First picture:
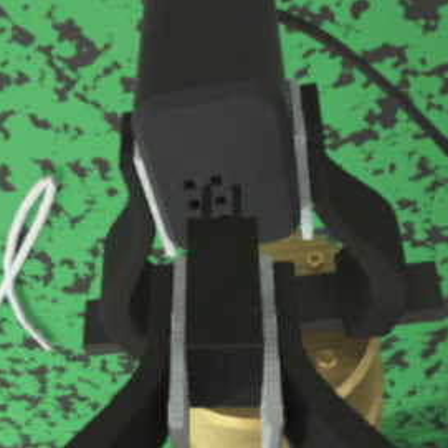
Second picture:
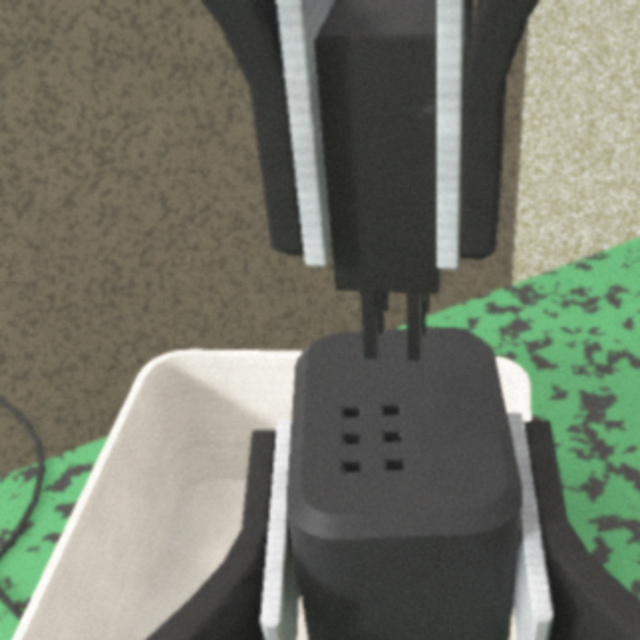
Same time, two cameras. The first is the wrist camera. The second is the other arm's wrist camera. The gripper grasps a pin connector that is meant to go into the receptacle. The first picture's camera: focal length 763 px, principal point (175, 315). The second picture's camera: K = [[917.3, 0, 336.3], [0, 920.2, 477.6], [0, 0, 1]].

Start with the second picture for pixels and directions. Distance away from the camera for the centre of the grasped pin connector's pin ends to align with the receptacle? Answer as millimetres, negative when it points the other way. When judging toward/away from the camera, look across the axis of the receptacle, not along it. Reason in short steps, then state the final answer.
The second picture: leading end at (398, 331), receptacle at (372, 436)
The first picture: leading end at (221, 209), receptacle at (208, 203)
Let g be the gap along the axis, d the offset away from the second picture's camera, and s the offset to the right in the second picture
s ≈ 3.8 mm
In the second picture it looks 12.4 mm out along the axis: 0.76 g + 0.65 d - 0.01 s = 12.4
In the first picture it looks 1.2 mm out along the axis: 0.68 g - 0.72 d - 0.13 s = 1.2
Solving: g = 10.2 mm, d = 7.2 mm
Answer: -7.2

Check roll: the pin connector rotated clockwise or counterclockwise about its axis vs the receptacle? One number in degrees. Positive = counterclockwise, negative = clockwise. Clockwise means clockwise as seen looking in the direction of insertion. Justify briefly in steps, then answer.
Across its leading end, its midline runs from (371, 330) to (425, 332)
Matched to the receptacle, that would run from (371, 332) to (425, 329)
So it's rolled about 9° clockwise
Answer: -9

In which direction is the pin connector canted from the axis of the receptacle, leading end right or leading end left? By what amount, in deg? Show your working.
Leading end at (398, 331)
30 mm back along its center line: (390, 75)
If it were straight, that would be at (390, 75)
The difference has a component of 0.0 px left
At about 10.21 px/mm, that's 0.0 / 10.21 = 0.0 mm
Its tail end leans asin(0.0 / 30) = 0° that way
Answer: 0°

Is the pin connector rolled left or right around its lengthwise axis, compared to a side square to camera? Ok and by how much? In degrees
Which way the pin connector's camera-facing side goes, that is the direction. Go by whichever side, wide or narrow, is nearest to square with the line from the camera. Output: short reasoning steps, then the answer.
Across its leading end, its midline runs from (371, 330) to (425, 332)
Square to the camera, that would run from (371, 332) to (425, 329)
So it's rolled about 8° left
Answer: left, 8°

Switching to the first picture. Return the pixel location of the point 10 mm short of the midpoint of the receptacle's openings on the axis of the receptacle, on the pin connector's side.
(208, 239)

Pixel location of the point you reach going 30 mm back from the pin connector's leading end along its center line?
(224, 344)

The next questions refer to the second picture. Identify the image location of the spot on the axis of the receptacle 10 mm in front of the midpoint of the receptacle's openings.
(368, 370)

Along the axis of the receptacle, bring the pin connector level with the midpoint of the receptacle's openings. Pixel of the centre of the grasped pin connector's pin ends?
(400, 397)

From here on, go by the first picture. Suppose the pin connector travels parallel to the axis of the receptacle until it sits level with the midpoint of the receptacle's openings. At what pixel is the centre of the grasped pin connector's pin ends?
(221, 171)

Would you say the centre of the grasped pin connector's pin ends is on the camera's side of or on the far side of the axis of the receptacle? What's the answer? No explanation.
camera's side

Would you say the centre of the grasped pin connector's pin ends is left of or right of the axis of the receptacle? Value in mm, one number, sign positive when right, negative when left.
2.5

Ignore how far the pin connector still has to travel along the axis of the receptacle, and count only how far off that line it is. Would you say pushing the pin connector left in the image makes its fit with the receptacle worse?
No
